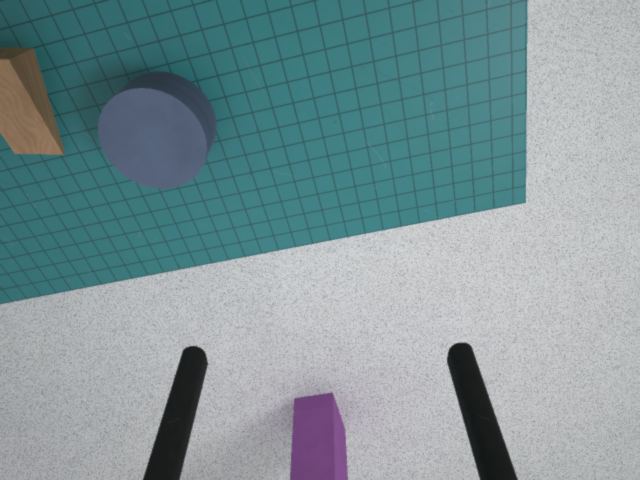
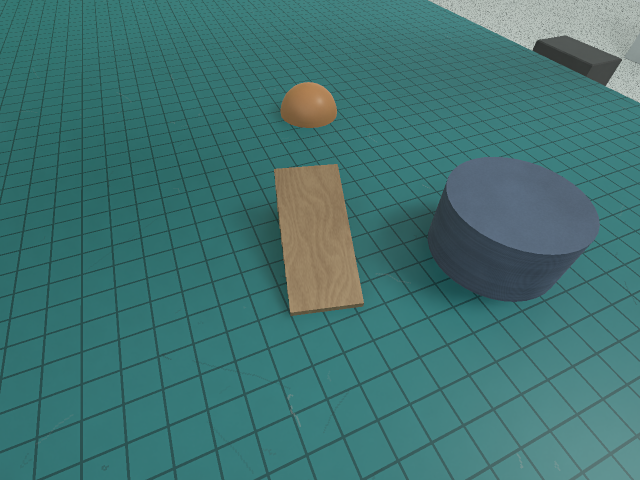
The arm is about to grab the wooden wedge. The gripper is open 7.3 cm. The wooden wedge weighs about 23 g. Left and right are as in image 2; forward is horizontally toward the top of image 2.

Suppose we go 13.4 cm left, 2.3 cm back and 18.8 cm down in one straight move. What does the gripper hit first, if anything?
The plastic cylinder
